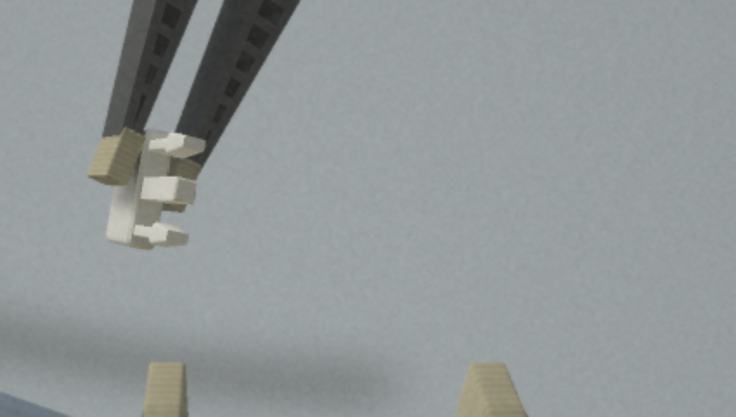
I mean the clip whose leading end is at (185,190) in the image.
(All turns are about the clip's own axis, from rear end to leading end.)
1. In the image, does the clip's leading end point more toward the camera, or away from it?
Toward
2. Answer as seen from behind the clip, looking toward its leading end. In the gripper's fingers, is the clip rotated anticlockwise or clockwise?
Clockwise
